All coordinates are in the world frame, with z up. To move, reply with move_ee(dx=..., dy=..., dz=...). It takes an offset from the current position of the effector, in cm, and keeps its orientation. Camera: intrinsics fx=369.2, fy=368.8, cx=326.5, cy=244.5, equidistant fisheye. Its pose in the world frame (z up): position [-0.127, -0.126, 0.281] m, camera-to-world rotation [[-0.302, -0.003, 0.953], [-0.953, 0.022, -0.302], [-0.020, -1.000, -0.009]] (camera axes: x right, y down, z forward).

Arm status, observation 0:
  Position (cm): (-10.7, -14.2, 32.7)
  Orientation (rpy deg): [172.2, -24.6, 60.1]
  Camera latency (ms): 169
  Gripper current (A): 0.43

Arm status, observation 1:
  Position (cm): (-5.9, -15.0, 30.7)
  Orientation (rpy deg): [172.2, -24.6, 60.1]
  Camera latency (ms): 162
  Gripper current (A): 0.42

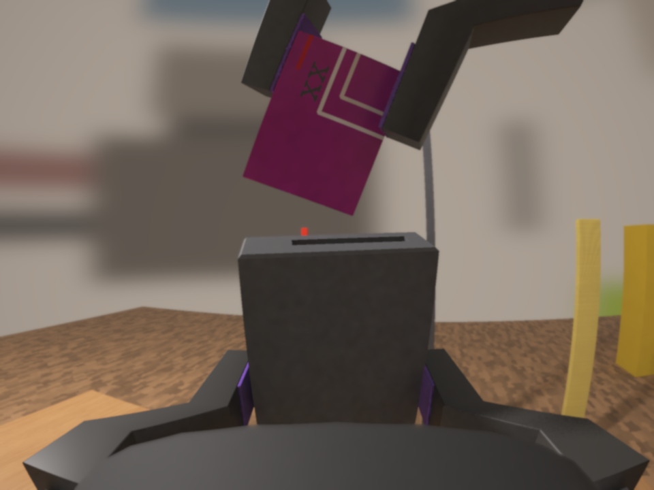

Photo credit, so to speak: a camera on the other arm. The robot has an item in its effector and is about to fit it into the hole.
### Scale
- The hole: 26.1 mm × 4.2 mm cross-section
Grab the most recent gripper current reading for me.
0.42 A
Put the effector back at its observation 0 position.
move_ee(dx=-4.8, dy=0.8, dz=2.0)
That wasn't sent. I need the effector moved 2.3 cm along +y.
move_ee(dx=0.0, dy=2.3, dz=0.0)
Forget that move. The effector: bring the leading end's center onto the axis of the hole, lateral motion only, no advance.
move_ee(dx=0.0, dy=-1.2, dz=0.1)
